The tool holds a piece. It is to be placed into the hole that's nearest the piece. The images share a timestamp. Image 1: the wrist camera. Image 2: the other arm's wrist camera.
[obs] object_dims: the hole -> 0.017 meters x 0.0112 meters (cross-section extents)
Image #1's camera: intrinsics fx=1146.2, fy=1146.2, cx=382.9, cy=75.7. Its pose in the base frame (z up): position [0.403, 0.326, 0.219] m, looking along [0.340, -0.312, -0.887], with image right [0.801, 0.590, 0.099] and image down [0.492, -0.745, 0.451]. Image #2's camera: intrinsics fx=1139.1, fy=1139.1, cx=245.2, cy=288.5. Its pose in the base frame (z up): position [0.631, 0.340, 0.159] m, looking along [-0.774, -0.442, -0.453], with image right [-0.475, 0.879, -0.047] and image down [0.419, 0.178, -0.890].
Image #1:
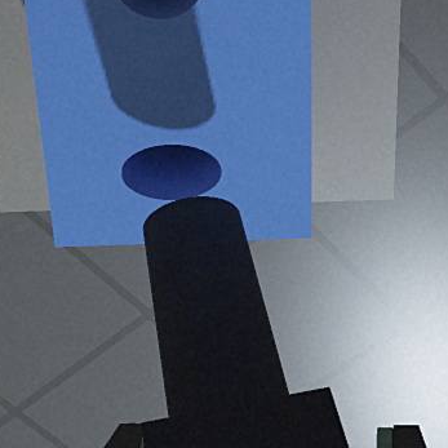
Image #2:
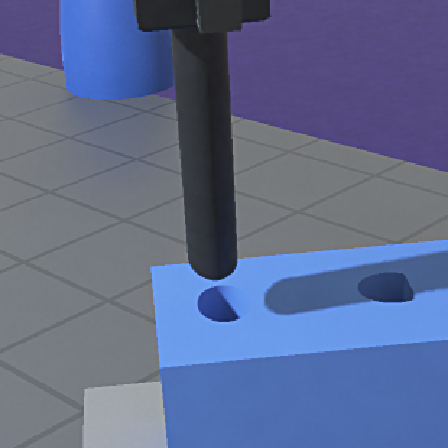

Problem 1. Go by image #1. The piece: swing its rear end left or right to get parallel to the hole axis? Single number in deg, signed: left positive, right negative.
9
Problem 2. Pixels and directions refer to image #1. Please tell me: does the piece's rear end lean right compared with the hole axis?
Yes
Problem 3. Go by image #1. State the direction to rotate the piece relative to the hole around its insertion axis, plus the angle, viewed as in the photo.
clockwise, 2°
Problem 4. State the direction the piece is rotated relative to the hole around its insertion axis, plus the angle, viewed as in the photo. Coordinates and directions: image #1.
counterclockwise, 2°
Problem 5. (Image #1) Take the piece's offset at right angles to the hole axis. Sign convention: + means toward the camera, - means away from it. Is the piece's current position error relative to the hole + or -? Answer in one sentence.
The error is -.
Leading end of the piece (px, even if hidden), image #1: [191, 220]
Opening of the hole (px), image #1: [171, 172]
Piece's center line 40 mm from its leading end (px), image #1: [225, 386]
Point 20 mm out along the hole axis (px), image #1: [163, 240]
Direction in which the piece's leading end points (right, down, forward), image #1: [-0.26, -0.45, 0.86]
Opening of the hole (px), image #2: [223, 303]
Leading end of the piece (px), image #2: [212, 260]
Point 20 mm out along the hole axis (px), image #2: [218, 215]
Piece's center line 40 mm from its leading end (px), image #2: [201, 80]
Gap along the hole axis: 11.9 mm
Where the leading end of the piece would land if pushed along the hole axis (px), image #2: [216, 312]
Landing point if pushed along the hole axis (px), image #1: [194, 181]
